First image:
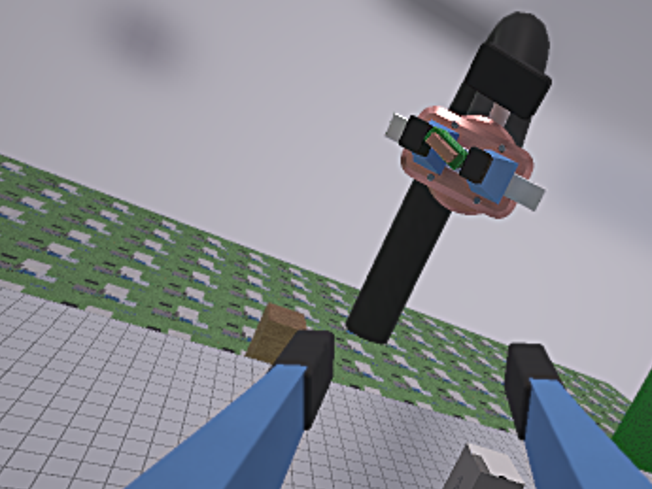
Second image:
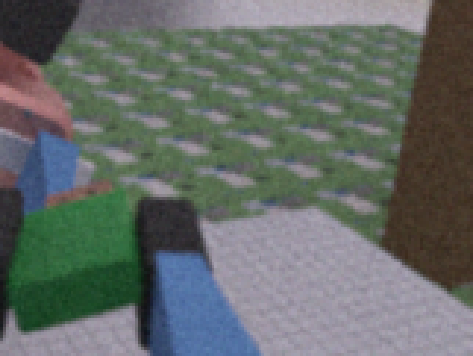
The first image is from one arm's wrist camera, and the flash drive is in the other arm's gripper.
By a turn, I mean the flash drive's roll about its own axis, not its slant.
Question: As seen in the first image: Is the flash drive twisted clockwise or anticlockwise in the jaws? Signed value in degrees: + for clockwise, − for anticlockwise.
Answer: 19

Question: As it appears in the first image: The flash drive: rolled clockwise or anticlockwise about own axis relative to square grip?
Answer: clockwise

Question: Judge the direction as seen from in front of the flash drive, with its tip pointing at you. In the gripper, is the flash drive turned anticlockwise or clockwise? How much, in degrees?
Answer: clockwise, 19°

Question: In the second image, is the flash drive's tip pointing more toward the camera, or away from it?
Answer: away

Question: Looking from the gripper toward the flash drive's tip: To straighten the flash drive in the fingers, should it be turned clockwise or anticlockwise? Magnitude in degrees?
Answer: clockwise, 19°
